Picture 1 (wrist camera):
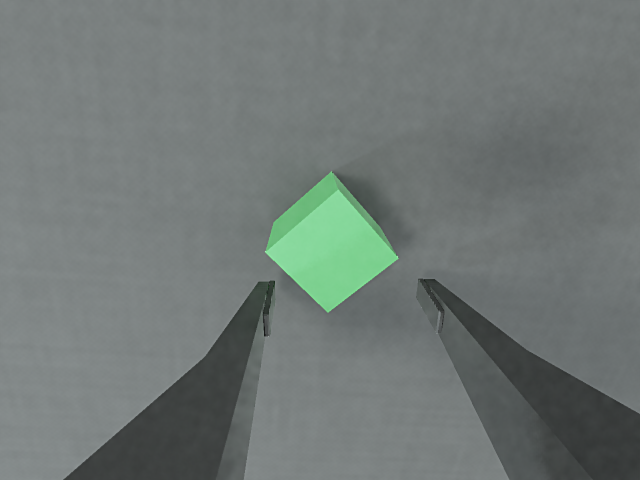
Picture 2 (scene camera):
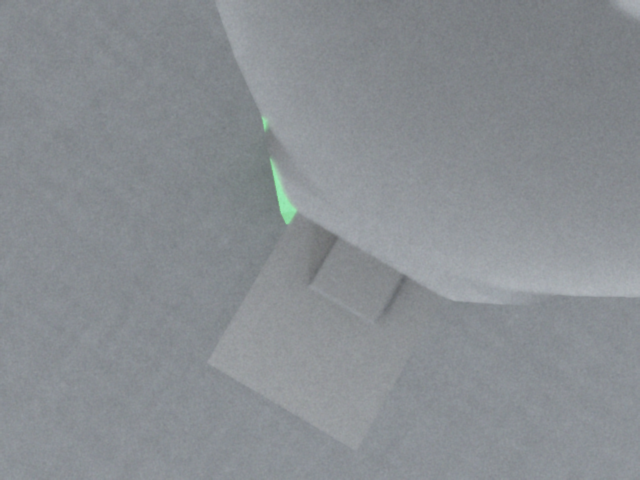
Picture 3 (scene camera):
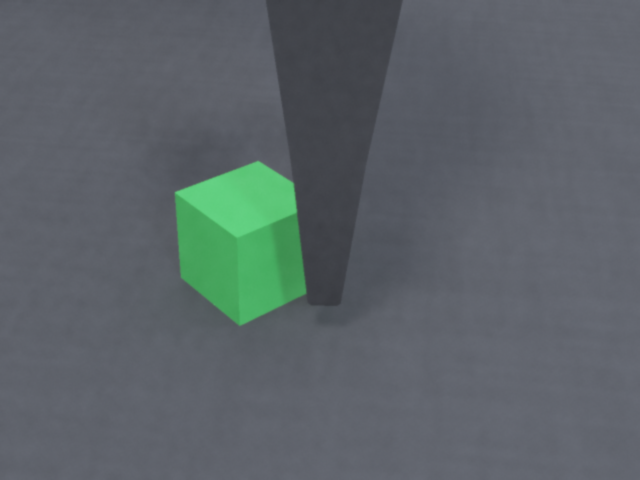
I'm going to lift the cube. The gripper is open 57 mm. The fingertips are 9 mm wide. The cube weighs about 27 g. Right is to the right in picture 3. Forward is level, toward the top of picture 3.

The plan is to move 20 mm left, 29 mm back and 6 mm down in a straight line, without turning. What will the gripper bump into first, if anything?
The cube
